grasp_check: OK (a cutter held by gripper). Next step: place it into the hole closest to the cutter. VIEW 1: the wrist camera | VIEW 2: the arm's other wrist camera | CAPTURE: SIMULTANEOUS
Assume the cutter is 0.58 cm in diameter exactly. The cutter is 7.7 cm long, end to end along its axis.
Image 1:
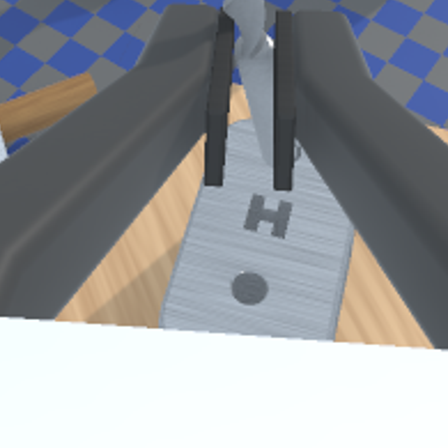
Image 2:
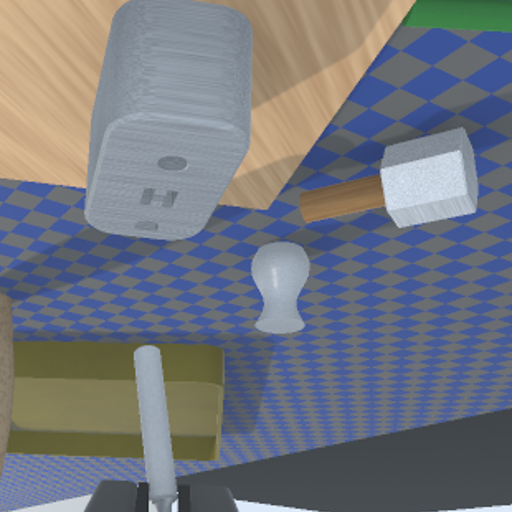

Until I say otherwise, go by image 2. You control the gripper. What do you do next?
Tilt the cutter's rear end 8 degrees left and 10 degrees away from the camera, pivoting on its leading end. Shift the cutter 3.9 mm right and 1.4 mm away from the camera. Then slide it straight in.
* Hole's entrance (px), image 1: [249, 287]
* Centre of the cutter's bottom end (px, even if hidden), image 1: [279, 154]
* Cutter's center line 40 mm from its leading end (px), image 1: [248, 25]
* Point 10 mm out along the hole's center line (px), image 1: [250, 260]
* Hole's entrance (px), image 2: [172, 164]
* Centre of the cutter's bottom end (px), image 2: [146, 350]
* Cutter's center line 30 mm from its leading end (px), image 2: [161, 480]
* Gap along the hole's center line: 46.0 mm
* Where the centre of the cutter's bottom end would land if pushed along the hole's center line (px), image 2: [156, 160]
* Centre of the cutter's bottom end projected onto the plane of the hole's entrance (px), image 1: [269, 295]
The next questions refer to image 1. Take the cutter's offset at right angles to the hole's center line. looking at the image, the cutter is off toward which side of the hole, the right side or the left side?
the right side
